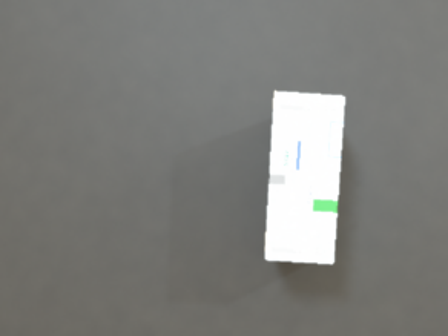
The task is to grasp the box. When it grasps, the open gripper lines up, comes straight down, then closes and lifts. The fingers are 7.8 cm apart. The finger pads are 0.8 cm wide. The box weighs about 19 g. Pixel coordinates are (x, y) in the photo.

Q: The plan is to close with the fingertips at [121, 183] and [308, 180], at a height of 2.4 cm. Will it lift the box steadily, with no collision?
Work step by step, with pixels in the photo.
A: Way in: a finger hits the box at [319, 187].
Answer: No
